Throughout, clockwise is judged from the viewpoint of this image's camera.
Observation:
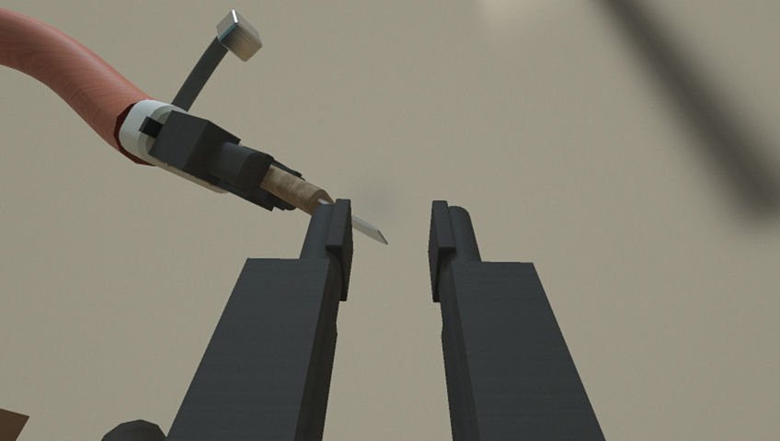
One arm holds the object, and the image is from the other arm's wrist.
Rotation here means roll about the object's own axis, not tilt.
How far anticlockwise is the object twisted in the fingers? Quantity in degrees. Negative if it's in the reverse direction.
-18
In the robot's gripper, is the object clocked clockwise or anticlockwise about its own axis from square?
clockwise
